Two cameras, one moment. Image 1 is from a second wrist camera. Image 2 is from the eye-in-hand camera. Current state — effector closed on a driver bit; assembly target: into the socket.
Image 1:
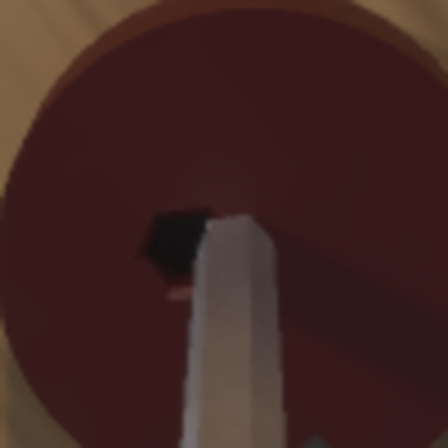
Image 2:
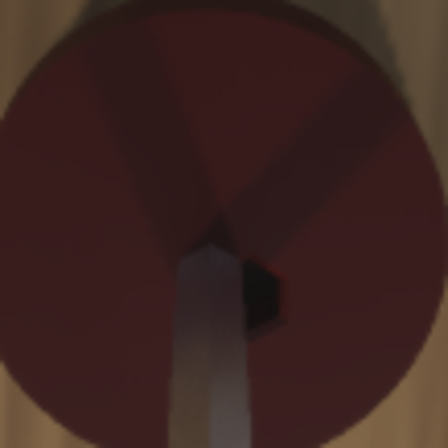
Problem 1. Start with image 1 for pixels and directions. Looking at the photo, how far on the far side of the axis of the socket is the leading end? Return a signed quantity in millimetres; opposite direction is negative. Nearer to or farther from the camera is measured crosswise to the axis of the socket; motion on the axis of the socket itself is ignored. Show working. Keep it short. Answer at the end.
Image 1: leading end at (235, 248), socket at (187, 254)
Image 2: leading end at (209, 277), socket at (247, 298)
Let g be the gap along the axis, d the offset away from image 1's camera, and s the offset to the right in image 1
s ≈ 4.9 mm
In image 1 it looks -1.1 mm out along the axis: 0.3 g + 0.95 d - 0.04 s = -1.1
In image 2 it looks -2.7 mm out along the axis: 0.32 g - 0.65 d - 0.69 s = -2.7
Solving: g = 0.1 mm, d = -1.0 mm
Answer: -1.0

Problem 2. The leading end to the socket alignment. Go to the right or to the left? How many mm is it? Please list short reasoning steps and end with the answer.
Leading end at (235, 248), socket at (187, 254)
Gap along the axis ≈ 0.2 mm
Pushed straight in, it lands at (235, 247)
Its miss has a component of 47.5 px to the right
Scale that way ≈ 9.69 px/mm
Offset = 47.5 / 9.69 = 4.9 mm
Answer: left, 4.9 mm
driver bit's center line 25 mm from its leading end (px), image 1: (234, 329)
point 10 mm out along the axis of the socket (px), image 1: (184, 284)
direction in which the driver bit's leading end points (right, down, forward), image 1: [0.00, -0.28, 0.96]
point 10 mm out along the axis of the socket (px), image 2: (249, 328)
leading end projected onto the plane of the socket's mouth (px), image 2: (209, 276)
